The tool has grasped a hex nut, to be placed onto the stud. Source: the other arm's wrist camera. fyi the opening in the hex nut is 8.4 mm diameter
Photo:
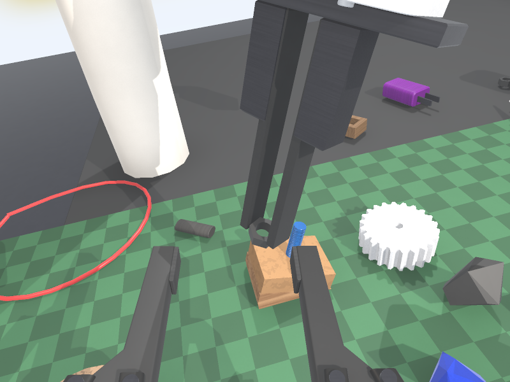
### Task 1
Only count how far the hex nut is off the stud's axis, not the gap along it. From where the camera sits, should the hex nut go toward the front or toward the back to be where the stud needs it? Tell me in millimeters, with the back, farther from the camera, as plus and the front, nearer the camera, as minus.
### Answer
+32.8 mm
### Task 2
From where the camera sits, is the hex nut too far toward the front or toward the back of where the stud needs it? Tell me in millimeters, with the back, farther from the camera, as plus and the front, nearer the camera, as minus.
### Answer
-32.8 mm
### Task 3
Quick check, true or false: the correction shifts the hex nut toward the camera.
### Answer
False
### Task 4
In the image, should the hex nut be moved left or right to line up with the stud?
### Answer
Right
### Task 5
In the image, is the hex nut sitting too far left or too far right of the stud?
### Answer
Left
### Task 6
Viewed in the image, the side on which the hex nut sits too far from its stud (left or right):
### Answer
Left
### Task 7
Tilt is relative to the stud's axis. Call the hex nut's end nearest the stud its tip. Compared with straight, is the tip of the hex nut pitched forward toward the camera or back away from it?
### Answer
The tip is pitched back away from the camera.
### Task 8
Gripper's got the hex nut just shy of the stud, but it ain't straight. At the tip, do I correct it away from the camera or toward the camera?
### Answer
Toward
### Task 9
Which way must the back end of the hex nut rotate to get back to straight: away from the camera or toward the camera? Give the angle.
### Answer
Away from the camera, 18°
